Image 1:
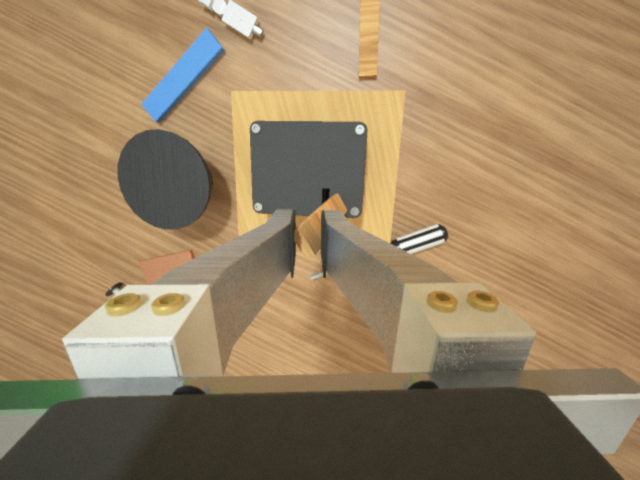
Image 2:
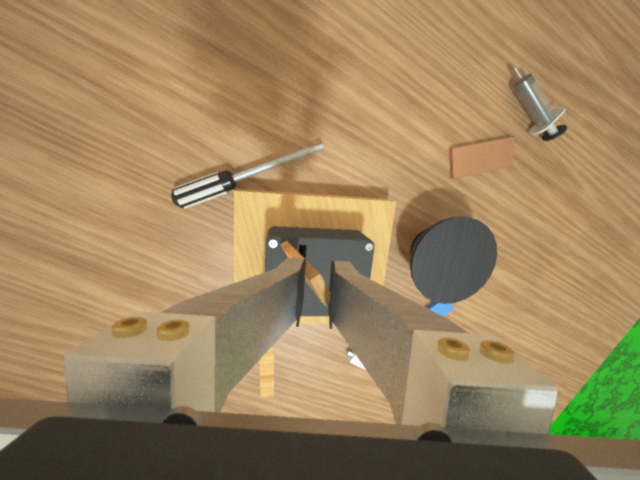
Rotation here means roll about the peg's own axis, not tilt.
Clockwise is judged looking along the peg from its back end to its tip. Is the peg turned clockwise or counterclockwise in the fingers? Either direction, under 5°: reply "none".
Counterclockwise
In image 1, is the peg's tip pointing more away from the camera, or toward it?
Away
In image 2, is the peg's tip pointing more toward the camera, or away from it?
Away
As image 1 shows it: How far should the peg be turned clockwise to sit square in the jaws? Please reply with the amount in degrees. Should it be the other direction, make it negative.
32
